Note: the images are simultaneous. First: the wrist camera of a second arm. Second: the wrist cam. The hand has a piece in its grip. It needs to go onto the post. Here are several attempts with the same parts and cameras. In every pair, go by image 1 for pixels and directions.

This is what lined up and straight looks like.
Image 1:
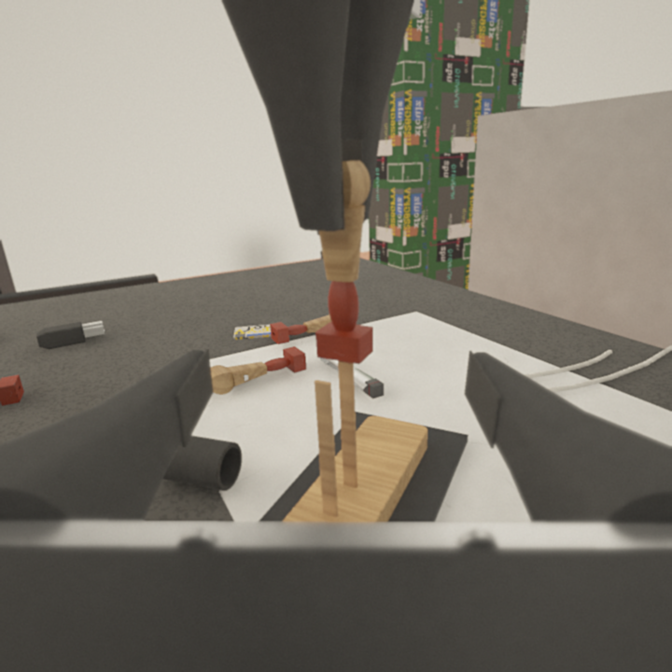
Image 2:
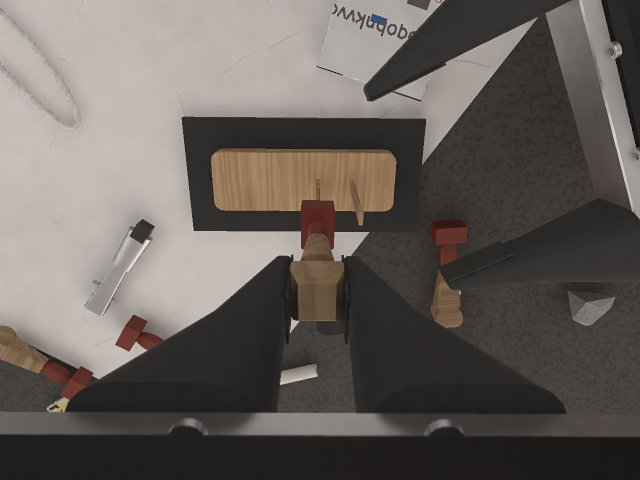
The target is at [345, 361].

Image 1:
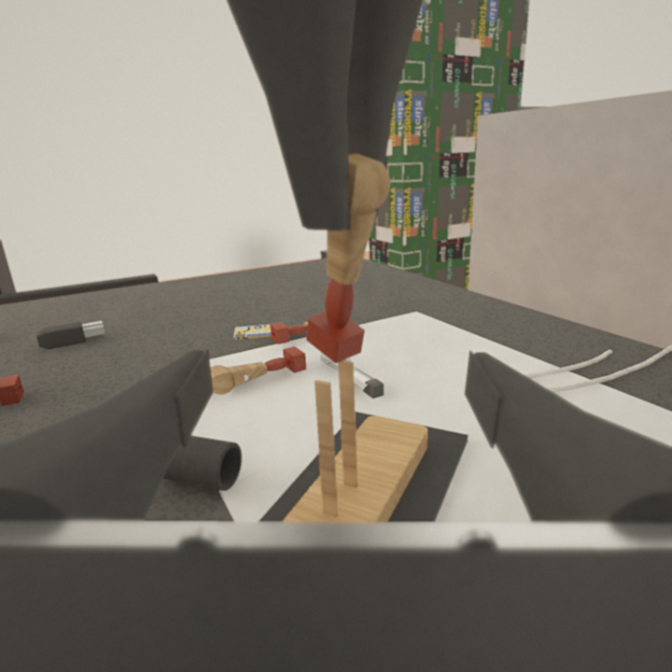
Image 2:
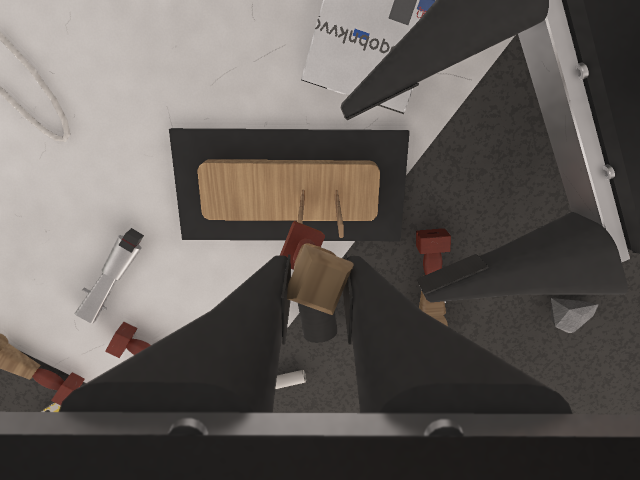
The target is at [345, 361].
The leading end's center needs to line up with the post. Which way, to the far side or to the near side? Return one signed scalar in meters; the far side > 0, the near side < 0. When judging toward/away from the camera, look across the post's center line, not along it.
-0.0012
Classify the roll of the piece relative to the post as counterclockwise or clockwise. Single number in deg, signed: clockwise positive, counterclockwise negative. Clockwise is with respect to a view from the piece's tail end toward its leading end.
22.7
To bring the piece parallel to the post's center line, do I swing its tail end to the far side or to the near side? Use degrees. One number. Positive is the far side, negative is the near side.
12.7
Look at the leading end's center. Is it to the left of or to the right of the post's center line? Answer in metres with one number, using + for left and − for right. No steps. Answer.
0.0040
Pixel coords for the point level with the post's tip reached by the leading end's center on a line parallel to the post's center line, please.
[334, 360]
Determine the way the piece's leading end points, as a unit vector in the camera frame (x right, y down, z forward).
[-0.11, 0.84, 0.54]

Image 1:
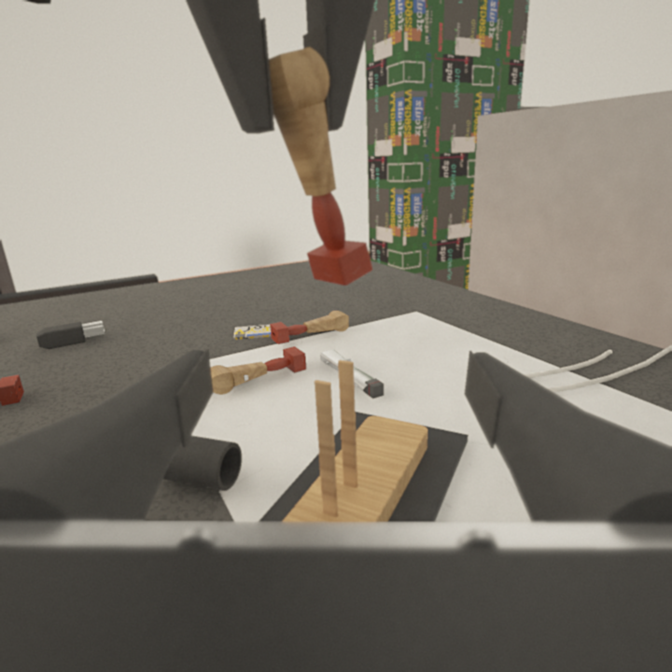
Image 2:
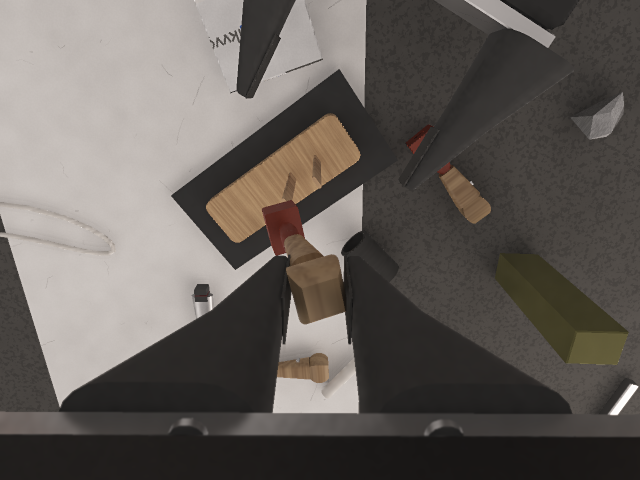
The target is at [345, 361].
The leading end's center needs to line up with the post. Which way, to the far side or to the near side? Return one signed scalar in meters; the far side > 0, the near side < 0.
0.0018
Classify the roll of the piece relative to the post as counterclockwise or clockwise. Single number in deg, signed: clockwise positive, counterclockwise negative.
23.7
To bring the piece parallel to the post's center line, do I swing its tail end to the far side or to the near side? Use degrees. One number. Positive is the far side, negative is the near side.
7.8
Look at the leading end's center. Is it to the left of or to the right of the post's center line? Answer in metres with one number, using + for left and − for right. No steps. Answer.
-0.0003
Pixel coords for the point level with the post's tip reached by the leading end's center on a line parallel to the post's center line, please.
[346, 363]
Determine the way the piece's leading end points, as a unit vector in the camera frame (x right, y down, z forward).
[0.25, 0.85, 0.46]

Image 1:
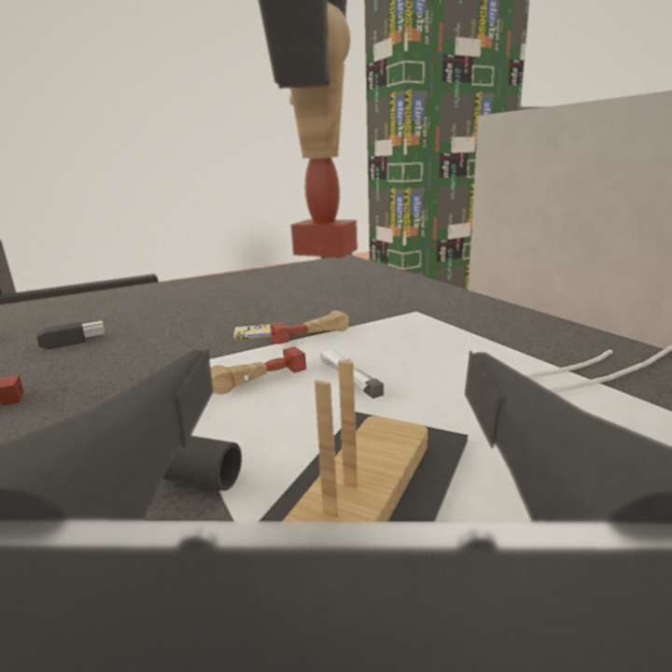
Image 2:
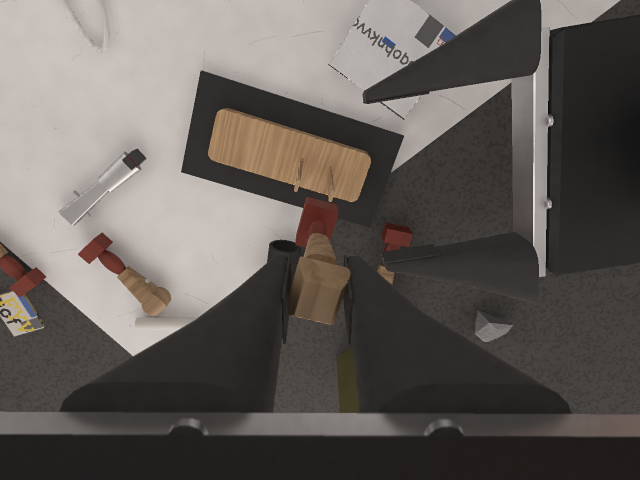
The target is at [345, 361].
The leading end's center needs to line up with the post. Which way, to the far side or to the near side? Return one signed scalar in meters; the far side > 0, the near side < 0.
0.0085
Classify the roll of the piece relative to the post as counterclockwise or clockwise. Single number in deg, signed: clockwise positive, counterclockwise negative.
-1.8
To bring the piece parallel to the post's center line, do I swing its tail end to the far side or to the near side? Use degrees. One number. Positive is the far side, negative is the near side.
0.5
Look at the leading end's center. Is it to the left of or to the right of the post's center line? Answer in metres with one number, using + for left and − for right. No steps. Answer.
0.0048
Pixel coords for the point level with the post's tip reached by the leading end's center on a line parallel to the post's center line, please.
[331, 372]
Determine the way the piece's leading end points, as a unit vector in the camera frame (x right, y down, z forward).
[0.04, 0.93, 0.36]
